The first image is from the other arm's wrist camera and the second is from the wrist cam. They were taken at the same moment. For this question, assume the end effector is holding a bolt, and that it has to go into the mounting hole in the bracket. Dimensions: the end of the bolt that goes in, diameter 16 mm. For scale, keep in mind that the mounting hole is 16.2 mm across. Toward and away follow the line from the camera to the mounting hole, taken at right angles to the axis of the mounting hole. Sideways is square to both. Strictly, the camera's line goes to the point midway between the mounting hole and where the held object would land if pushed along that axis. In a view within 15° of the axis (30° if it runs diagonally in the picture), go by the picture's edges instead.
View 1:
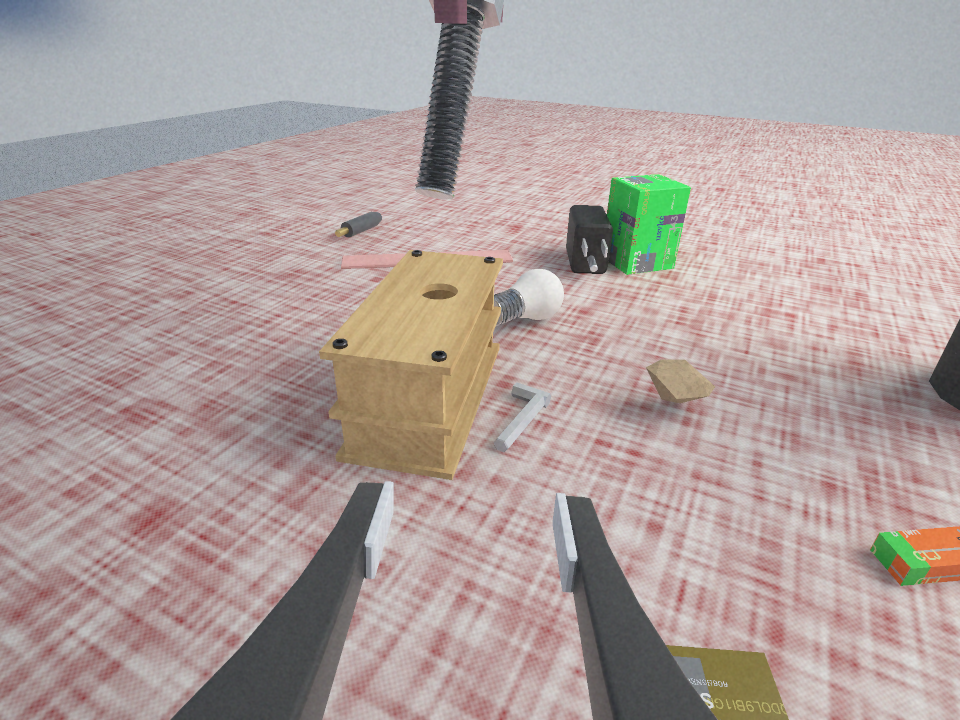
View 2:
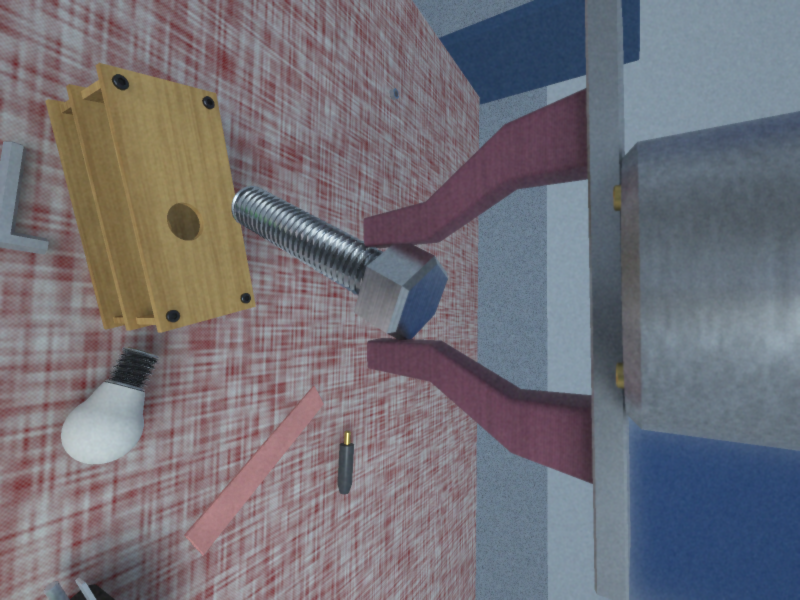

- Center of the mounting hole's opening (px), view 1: (439, 291)
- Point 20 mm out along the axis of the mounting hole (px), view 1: (437, 246)
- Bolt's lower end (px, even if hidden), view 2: (249, 205)

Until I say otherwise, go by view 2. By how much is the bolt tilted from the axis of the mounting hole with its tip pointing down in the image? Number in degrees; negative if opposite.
-26

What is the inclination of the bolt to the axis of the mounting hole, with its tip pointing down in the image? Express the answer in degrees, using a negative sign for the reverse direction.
-26
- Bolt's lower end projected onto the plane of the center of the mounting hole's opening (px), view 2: (186, 218)
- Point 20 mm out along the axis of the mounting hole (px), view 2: (214, 216)
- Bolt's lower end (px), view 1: (434, 194)
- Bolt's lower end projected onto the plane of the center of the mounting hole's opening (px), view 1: (437, 292)
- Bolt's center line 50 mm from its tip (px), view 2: (344, 259)
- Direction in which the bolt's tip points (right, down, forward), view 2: [-0.78, -0.45, 0.44]
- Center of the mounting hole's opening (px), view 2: (186, 221)
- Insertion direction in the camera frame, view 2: [-0.86, 0.01, 0.52]
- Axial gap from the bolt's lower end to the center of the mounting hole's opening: 41.2 mm
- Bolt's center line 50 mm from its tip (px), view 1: (456, 61)

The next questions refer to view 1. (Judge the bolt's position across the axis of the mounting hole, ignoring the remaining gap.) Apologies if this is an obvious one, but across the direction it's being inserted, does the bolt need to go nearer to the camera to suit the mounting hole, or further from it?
further

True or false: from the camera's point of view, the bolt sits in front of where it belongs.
True

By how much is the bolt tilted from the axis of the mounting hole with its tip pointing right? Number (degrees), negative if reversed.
-11
